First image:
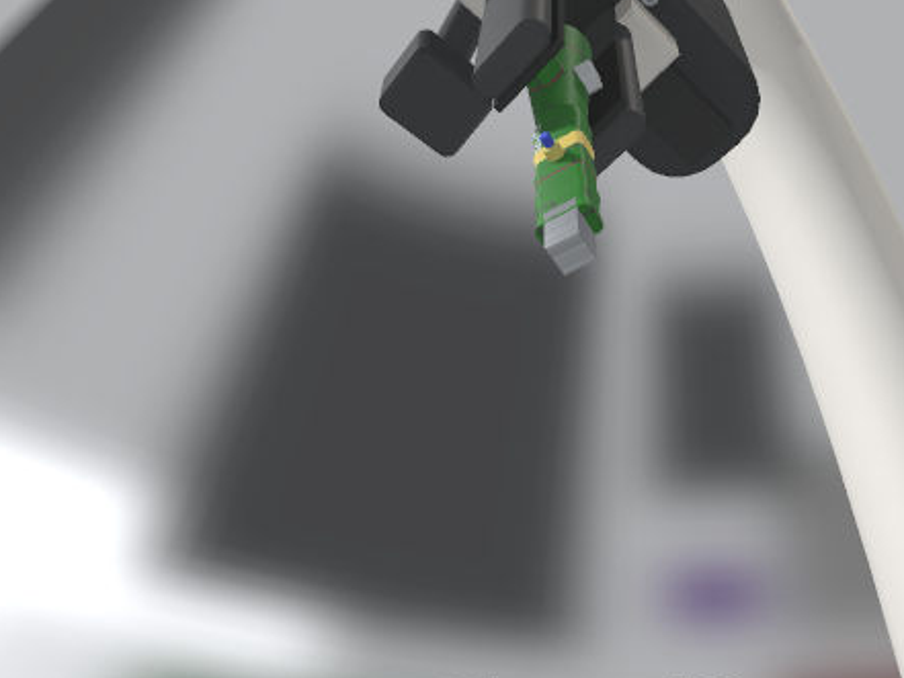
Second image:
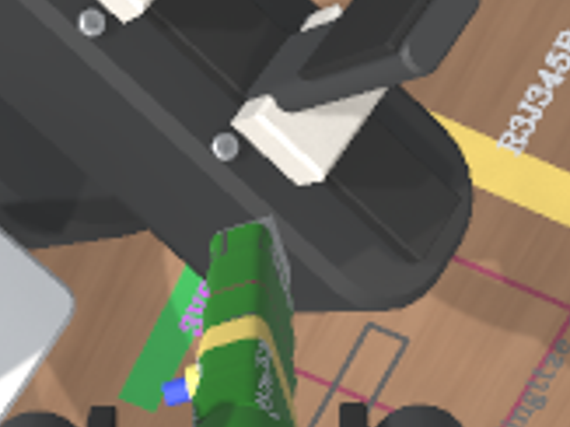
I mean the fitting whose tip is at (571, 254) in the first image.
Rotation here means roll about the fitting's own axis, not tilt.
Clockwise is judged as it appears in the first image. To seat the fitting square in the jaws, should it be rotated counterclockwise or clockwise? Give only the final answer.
Counterclockwise
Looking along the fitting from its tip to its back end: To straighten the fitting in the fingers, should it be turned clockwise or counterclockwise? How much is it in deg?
17° counterclockwise
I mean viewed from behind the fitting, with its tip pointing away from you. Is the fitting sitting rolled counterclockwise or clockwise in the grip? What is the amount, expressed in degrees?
17° counterclockwise
